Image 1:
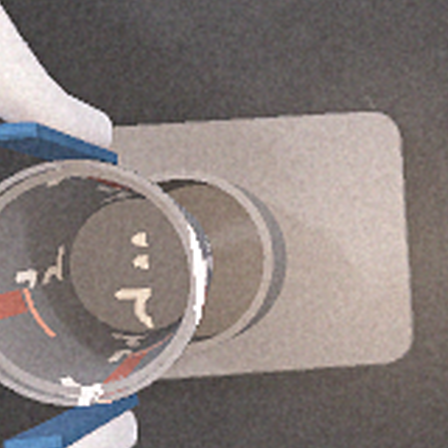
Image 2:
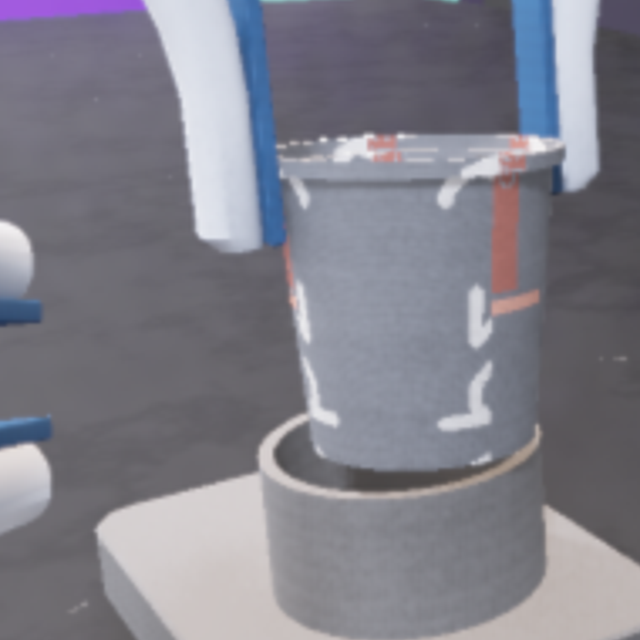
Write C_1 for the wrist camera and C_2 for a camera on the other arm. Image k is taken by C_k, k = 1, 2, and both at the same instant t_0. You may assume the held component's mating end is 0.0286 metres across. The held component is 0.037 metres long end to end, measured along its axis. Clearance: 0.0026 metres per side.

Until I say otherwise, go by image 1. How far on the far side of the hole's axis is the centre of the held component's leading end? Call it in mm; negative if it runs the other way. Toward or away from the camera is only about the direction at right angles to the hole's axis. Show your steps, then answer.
Image 1: leading end at (140, 264), hole at (181, 261)
Image 2: leading end at (425, 436), hole at (400, 440)
Let g be the gap along the axis, d the offset away from image 1's camera, and s the offset downward in image 1
s ≈ 0.4 mm
In image 1 it looks 7.8 mm out along the axis: 0.27 g + 0.96 d = 7.8
In image 2 it looks 0.2 mm out along the axis: 0.93 g - 0.34 d + 0.14 s = 0.2
Solving: g = 2.8 mm, d = 7.3 mm
Answer: 7.3
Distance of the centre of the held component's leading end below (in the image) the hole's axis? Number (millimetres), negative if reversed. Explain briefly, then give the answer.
Leading end at (140, 264), hole at (181, 261)
Gap along the axis ≈ 2.9 mm
Pushed straight in, it lands at (145, 264)
Its miss has a component of 2.0 px down in the image
Scale that way ≈ 4.92 px/mm
Offset = 2.0 / 4.92 = 0.4 mm
Answer: 0.4
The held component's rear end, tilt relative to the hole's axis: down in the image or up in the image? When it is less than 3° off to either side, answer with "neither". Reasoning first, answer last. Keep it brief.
Leading end at (140, 264)
30 mm back along its center line: (93, 278)
If it were straight, that would be at (78, 266)
The difference has a component of 12.3 px down in the image
At about 6.19 px/mm, that's 12.3 / 6.19 = 2.0 mm
Its rear end leans asin(2.0 / 30) = 4° that way, so its leading end points up in the image
Answer: Down
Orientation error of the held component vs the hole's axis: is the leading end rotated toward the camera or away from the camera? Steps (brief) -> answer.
Leading end at (140, 264)
30 mm back along its center line: (93, 278)
If it were straight, that would be at (78, 266)
The difference has a component of 14.0 px toward the camera
At about 6.24 px/mm, that's 14.0 / 6.24 = 2.2 mm
Its rear end leans asin(2.2 / 30) = 4° that way, so its leading end points away from the camera
Answer: Away
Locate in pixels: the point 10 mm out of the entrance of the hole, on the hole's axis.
(166, 261)
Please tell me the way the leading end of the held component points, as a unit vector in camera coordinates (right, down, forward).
[-0.10, -0.03, 0.99]
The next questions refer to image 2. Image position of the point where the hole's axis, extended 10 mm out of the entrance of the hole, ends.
(395, 369)
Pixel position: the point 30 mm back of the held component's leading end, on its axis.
(416, 205)
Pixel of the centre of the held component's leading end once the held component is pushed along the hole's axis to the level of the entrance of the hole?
(426, 457)
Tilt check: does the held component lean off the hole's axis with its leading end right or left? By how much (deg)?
Left, 2°
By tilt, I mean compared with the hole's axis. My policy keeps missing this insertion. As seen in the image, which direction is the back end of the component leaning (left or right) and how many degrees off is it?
Right, 2 degrees
